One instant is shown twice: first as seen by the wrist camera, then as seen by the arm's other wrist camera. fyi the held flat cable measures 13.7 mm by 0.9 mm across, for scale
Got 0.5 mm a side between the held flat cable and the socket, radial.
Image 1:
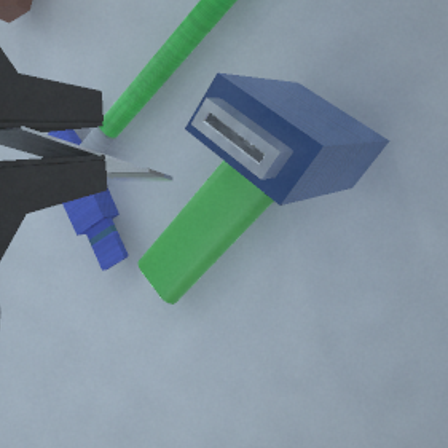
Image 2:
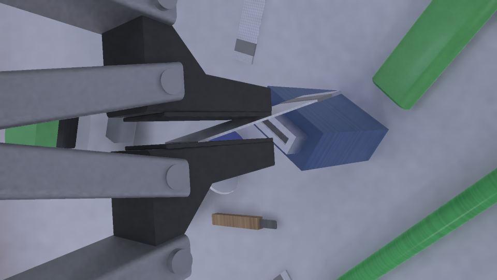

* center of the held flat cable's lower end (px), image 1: [146, 178]
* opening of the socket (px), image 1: [232, 137]
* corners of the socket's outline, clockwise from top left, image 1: [208, 113], [263, 154], [258, 162], [204, 121]
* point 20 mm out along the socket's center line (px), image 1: [176, 139]
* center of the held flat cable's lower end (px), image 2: [321, 94]
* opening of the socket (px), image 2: [271, 127]
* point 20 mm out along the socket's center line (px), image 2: [224, 129]
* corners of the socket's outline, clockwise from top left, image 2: [258, 112], [287, 138], [285, 143], [256, 117]
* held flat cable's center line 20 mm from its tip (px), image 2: [271, 111]
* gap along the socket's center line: 2 mm
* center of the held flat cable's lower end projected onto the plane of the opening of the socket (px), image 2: [325, 94]
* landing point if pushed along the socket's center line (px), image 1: [151, 178]
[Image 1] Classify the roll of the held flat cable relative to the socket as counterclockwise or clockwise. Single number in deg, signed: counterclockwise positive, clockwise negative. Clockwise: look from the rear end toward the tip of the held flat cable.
+38
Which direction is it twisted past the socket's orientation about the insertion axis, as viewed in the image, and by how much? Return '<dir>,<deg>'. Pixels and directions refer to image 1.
counterclockwise,38
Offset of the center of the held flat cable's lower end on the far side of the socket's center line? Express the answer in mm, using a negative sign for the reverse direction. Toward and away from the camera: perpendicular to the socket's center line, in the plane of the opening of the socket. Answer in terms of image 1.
+21
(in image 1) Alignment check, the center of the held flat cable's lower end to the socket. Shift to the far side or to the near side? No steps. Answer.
near side
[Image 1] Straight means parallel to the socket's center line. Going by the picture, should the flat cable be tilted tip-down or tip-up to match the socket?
tip-up
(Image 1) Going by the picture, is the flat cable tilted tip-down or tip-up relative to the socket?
tip-down
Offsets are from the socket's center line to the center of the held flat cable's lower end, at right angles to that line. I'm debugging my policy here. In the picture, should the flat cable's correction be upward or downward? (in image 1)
Upward
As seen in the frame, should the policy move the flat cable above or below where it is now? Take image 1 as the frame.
Above
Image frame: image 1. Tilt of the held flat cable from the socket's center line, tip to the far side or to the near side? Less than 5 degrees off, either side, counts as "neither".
far side
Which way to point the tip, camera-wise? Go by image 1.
Toward the camera.
